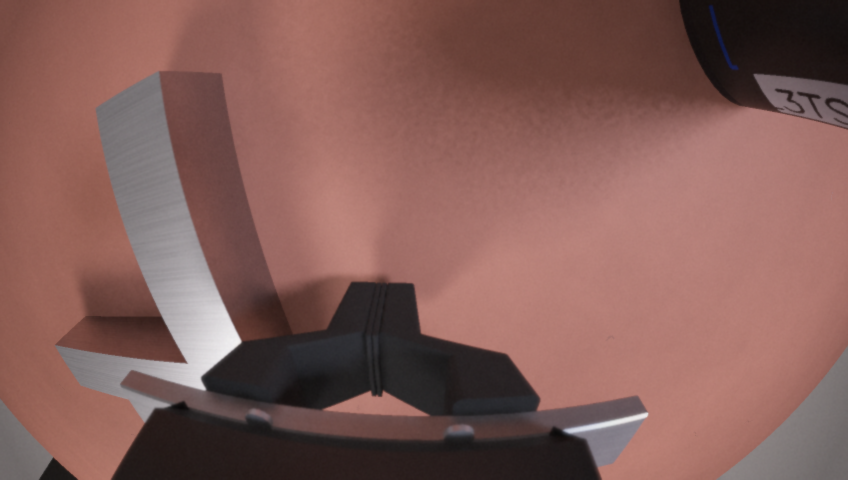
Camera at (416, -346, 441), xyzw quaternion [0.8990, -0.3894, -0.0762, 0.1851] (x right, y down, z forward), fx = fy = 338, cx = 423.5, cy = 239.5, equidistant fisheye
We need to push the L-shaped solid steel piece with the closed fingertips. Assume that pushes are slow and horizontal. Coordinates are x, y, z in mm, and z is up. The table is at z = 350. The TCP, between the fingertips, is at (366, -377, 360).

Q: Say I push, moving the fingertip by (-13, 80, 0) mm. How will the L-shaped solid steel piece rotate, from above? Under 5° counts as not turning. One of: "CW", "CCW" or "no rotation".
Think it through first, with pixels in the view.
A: The push goes from (383, 312) to (161, 171).
In the view, it goes mostly left.
The center of mass is at (160, 322). Projected to the push's height, it's at (166, 316).
The push's line passes above the center of mass.
Pushing left, above the center of mass, turns it counterclockwise.
Answer: CCW
